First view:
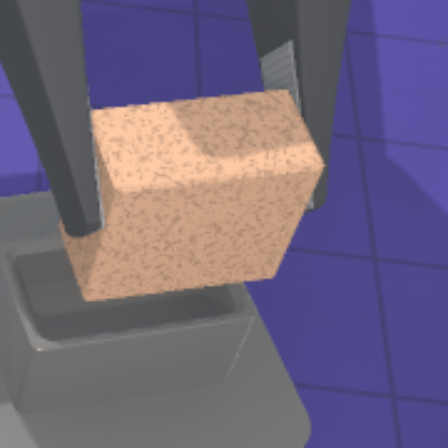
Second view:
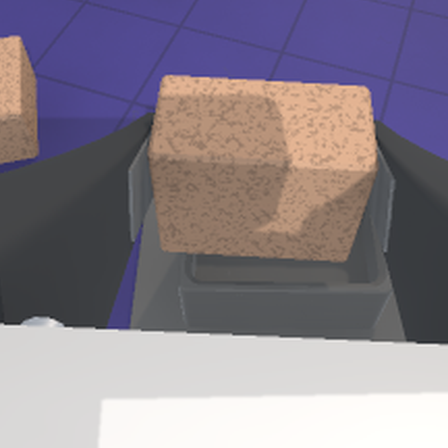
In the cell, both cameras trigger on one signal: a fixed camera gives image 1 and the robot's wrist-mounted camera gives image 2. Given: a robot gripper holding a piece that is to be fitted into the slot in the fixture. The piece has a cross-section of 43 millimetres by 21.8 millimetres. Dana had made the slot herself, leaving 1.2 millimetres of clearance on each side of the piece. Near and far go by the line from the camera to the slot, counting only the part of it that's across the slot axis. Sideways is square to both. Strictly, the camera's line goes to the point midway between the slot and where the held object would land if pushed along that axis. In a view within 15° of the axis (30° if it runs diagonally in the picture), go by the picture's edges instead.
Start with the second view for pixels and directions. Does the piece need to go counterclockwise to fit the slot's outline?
Yes
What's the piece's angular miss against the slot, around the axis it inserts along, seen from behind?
2 degrees clockwise
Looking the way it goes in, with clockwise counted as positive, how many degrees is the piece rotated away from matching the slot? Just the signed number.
+2
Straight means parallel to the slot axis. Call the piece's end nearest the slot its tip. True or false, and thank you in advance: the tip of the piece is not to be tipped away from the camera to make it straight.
False
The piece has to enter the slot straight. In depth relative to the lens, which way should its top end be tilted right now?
Toward the lens
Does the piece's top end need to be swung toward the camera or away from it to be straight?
The top end needs to be swung toward the camera.
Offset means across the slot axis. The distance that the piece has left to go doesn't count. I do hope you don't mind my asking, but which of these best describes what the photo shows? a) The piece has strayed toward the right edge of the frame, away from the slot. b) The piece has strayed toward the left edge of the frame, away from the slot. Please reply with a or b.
b
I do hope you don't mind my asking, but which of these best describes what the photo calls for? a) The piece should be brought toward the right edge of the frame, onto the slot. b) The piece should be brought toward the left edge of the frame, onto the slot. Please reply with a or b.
a
